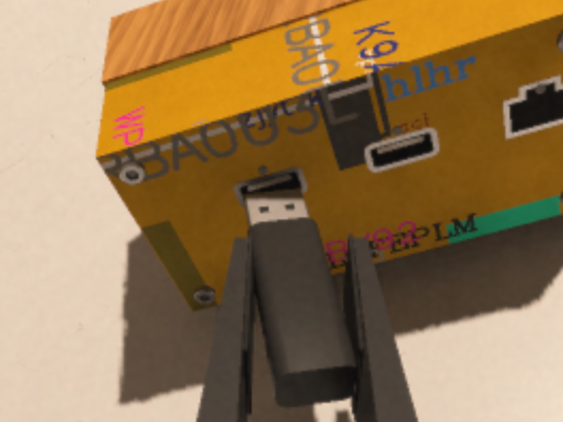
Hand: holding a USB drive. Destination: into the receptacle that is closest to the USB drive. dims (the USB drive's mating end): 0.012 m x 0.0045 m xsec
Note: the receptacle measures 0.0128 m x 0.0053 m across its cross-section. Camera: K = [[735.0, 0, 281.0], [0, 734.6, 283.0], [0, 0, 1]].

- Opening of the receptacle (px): [270, 188]
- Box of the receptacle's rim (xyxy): [238, 170, 302, 205]
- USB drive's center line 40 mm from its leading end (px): [307, 345]
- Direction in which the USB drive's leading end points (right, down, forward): [-0.16, -0.71, 0.68]
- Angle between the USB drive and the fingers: 9.0°
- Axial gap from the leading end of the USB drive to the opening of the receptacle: 2.7 mm
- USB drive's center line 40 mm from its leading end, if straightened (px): [289, 349]
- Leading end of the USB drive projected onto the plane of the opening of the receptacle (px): [272, 190]
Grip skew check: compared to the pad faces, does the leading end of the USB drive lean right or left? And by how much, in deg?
Left, 9.0°
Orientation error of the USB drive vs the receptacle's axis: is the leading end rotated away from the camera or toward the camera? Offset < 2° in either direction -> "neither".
neither
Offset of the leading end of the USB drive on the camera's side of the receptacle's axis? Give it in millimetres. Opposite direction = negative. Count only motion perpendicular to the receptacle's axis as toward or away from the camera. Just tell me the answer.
-0.7
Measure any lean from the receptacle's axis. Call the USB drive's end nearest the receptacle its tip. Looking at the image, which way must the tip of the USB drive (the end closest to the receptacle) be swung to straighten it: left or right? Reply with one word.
right
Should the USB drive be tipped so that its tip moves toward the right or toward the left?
Its tip should move toward the right.
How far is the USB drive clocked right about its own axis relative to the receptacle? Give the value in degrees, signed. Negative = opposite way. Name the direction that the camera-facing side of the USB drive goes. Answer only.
17.0
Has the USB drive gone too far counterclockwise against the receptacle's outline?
No
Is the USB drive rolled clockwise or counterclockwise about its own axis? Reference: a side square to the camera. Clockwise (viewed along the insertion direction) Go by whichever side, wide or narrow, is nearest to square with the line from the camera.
Clockwise
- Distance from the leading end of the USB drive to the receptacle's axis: 0.7 mm
